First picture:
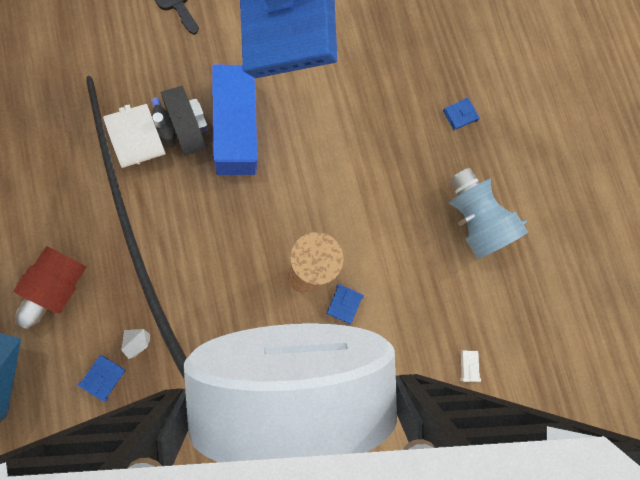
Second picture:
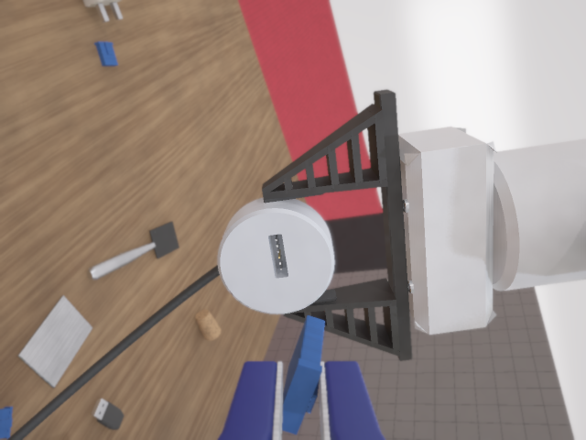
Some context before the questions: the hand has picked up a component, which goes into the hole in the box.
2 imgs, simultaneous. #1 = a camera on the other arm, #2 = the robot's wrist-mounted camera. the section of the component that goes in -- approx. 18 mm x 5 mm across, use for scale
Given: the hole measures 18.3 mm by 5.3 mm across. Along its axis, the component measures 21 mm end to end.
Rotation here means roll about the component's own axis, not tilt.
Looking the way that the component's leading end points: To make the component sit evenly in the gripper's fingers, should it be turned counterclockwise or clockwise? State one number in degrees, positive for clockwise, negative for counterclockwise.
-17
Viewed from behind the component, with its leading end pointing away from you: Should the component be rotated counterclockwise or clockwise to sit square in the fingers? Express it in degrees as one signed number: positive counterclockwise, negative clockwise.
+17
